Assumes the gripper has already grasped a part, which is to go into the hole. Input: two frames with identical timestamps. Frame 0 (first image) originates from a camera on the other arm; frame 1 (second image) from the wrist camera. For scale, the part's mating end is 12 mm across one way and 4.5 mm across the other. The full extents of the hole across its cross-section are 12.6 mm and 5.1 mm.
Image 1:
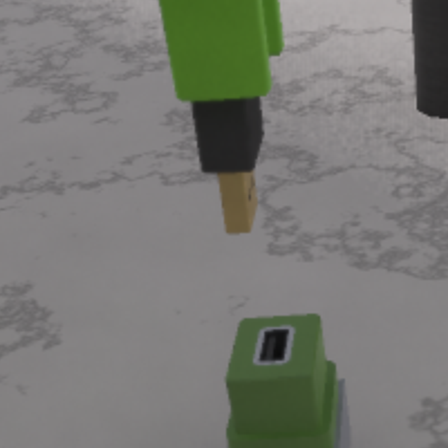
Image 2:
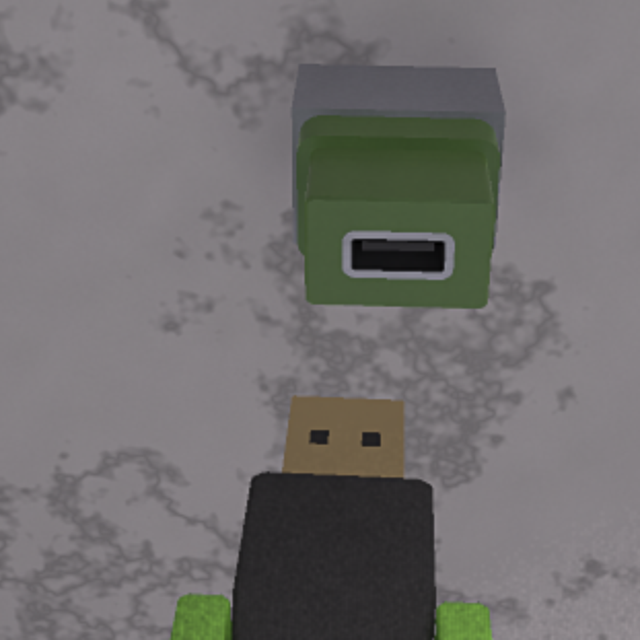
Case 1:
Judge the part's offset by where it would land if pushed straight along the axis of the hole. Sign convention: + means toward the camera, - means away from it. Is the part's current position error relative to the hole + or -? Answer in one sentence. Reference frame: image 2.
The error is +.

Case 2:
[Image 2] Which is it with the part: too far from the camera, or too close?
Too close to the camera, 1 mm.

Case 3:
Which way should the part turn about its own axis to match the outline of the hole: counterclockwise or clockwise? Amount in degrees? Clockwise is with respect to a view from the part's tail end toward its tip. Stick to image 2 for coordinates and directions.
0°

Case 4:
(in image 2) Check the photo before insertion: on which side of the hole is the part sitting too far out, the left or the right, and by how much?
The left, 6 mm

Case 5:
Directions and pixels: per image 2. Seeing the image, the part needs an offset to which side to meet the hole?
The right

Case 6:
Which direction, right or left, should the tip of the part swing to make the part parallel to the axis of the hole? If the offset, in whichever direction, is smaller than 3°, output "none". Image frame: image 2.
none

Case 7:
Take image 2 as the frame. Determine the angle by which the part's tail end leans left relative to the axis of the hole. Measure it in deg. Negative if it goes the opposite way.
1

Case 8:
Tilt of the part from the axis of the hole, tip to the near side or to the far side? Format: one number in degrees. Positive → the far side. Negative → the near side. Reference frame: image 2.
-2

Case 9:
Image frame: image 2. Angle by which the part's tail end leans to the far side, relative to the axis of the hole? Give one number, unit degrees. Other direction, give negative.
2
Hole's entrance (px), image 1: (274, 345)
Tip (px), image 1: (242, 219)
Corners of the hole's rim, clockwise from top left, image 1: (265, 330), (289, 328), (284, 360), (258, 362)
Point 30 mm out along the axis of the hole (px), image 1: (251, 205)
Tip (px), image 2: (347, 411)
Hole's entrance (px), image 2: (398, 255)
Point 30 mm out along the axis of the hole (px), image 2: (402, 421)
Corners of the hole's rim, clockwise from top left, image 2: (351, 238), (446, 240), (444, 272), (350, 270)
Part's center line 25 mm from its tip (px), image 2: (333, 634)
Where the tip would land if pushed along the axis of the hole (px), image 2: (354, 247)
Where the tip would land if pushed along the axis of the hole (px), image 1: (266, 360)
